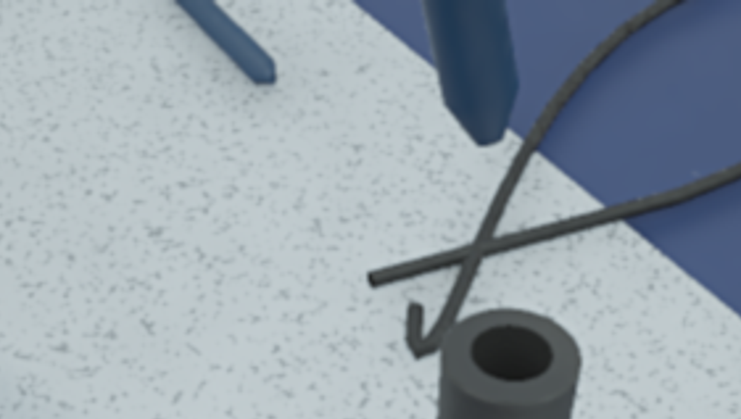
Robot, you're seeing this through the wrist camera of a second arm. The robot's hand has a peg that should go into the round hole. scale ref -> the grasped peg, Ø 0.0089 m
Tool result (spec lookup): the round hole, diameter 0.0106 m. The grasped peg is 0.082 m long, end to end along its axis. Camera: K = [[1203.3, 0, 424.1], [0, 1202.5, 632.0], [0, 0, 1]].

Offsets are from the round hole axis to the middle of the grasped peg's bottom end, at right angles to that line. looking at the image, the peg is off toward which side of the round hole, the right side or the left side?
the left side

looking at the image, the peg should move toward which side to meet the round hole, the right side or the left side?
the right side

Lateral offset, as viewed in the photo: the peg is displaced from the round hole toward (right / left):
Left

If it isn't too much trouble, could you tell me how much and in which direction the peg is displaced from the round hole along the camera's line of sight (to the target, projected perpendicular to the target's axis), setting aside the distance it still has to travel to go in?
9.2 mm away from the camera

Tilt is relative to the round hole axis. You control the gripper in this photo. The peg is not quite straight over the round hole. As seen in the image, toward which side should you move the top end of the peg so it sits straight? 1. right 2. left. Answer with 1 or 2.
1

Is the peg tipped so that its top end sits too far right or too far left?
left

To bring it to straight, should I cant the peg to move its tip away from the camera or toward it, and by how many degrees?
Tip away from the camera, 14°

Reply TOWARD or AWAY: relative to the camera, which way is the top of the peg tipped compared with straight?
AWAY
